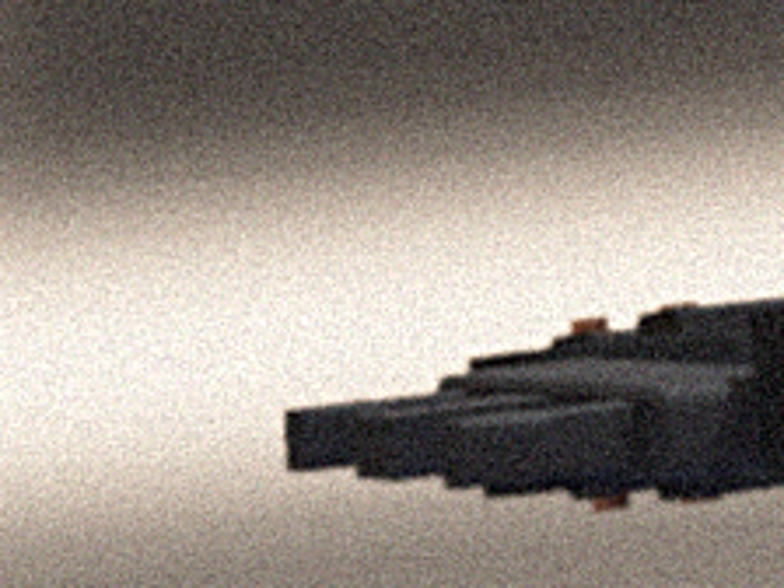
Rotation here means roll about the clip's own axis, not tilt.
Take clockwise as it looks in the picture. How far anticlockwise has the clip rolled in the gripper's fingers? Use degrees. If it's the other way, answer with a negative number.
-8
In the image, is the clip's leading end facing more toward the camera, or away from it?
toward
